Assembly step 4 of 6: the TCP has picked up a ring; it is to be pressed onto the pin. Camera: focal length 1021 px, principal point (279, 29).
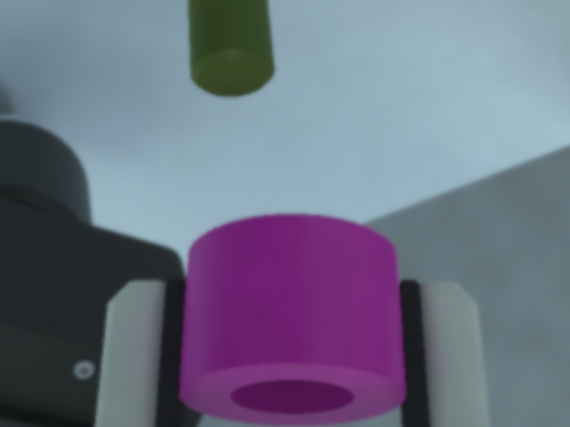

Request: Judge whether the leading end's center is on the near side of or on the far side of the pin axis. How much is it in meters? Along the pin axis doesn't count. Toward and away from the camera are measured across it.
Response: 0.0039 m to the far side

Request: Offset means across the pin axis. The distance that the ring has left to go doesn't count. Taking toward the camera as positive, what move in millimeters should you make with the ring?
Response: 3.9 mm

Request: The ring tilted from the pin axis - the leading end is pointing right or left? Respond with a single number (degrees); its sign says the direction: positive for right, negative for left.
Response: 5
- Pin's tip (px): (233, 78)
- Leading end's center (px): (292, 256)
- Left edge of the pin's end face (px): (198, 81)
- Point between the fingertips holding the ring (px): (292, 288)
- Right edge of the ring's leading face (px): (396, 255)
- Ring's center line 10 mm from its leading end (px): (292, 363)
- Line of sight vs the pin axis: 58 degrees
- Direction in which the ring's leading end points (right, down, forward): [0.01, -0.82, 0.57]
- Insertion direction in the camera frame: [-0.08, -0.82, 0.57]
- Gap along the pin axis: 0.0177 m
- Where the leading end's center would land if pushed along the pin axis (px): (277, 95)
